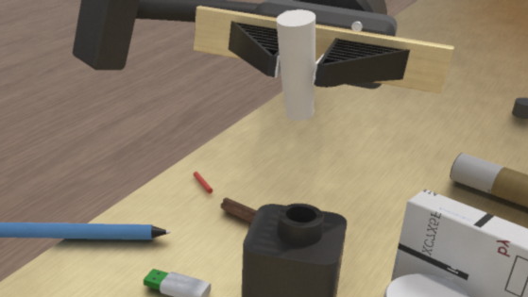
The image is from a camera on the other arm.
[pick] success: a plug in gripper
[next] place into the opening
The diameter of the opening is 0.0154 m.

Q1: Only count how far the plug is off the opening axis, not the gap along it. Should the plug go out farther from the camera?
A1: Yes

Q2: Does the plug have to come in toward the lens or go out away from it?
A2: out

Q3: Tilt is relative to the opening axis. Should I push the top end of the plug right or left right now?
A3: Right

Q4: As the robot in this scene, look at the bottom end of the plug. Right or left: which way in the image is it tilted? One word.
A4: right

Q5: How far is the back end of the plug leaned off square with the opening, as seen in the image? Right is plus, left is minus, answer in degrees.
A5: -6°

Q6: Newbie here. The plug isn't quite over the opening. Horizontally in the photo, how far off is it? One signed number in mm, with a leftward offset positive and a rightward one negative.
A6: +4.9 mm

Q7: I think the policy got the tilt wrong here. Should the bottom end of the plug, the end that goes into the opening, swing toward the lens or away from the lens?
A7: toward

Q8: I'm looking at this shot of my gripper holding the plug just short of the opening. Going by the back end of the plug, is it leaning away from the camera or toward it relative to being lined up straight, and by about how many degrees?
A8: Toward the camera, 8°
